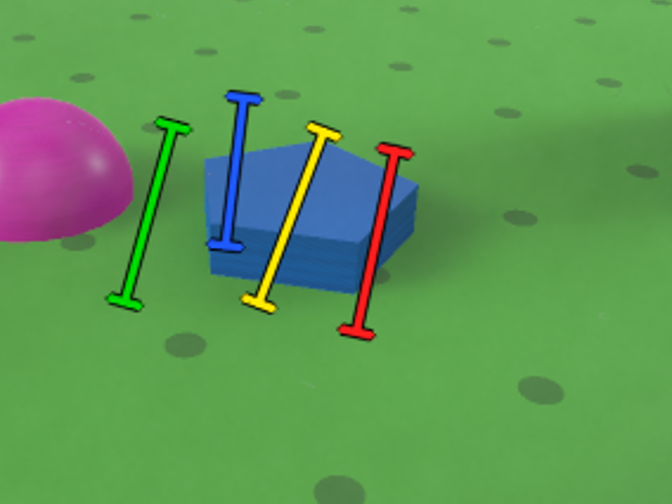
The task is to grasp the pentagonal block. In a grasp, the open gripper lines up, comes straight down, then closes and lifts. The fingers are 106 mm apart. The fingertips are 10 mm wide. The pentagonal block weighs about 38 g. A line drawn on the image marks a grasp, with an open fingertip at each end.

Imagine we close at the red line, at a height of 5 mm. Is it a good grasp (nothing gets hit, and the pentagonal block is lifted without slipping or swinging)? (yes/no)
yes
